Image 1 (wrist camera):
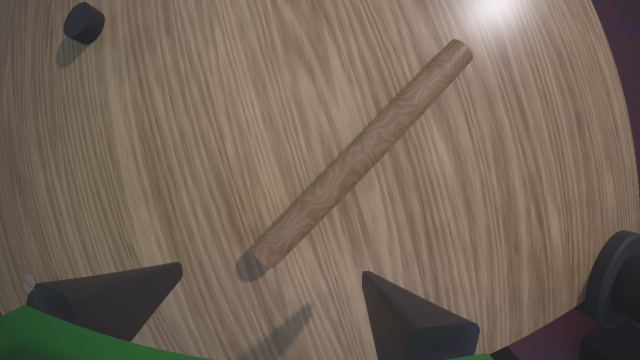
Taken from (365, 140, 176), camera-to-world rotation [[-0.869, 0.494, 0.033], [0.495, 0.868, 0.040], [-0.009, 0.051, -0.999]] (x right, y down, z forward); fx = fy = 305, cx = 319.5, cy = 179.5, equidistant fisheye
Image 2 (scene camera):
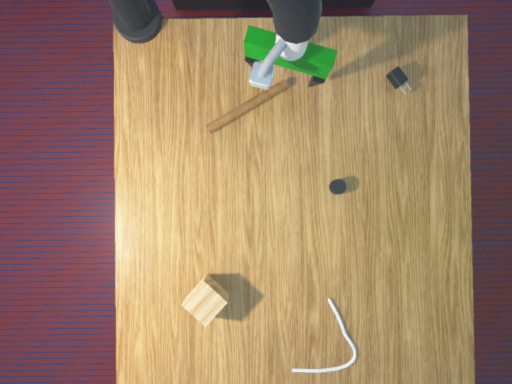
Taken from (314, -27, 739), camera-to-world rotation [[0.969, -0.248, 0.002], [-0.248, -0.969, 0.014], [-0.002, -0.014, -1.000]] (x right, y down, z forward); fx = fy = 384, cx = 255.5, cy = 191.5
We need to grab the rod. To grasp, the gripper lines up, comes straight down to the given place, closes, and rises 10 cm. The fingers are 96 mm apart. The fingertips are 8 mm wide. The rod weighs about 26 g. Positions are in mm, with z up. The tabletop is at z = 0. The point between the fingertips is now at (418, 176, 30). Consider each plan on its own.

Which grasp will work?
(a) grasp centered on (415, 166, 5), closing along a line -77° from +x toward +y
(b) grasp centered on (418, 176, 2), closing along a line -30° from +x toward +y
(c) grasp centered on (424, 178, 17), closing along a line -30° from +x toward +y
(a)

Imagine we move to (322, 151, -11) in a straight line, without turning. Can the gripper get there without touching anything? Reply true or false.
false

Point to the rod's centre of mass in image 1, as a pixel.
(369, 147)

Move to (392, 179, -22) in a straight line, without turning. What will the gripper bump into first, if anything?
The table

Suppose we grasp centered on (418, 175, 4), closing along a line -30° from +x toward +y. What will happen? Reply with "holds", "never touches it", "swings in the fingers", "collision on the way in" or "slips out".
slips out

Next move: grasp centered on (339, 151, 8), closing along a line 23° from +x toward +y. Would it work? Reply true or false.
false

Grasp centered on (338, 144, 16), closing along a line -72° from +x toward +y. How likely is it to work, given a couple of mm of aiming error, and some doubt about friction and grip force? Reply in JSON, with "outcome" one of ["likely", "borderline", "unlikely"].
{"outcome": "unlikely"}

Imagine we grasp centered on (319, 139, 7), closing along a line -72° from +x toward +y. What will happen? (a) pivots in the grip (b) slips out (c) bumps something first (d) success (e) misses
d

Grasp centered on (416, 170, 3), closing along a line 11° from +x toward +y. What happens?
A finger hits the rod on the way in.

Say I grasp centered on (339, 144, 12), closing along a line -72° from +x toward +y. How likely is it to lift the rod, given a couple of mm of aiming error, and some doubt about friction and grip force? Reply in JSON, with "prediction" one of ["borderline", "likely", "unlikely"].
{"prediction": "borderline"}

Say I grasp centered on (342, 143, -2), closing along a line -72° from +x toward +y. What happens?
A finger hits the table on the way in.
